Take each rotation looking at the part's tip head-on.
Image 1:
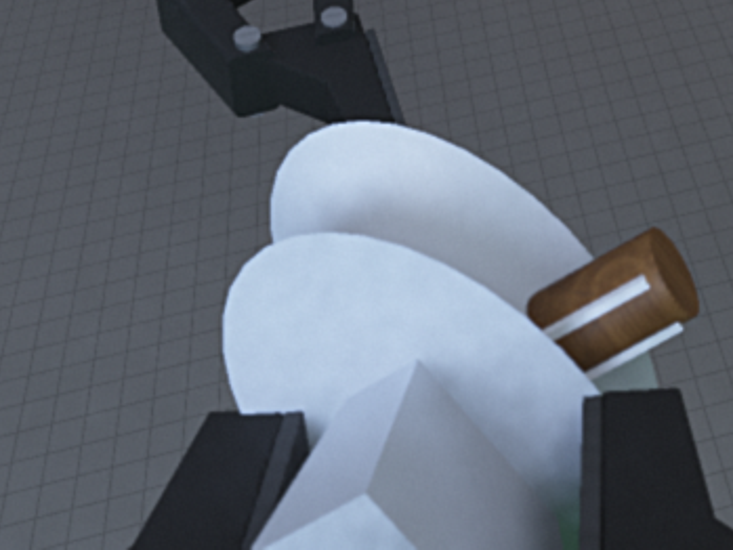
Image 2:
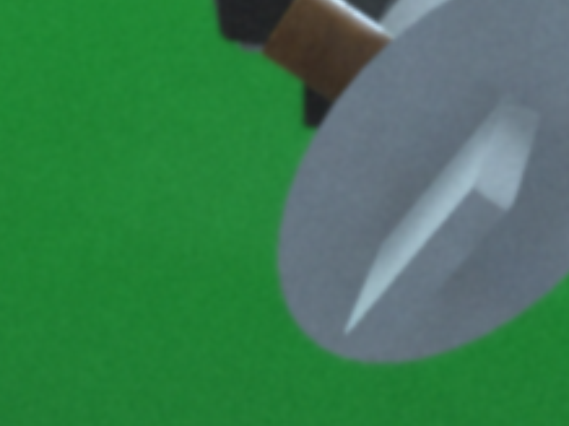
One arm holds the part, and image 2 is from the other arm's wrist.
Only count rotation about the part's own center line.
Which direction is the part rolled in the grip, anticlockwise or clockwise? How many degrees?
30° clockwise
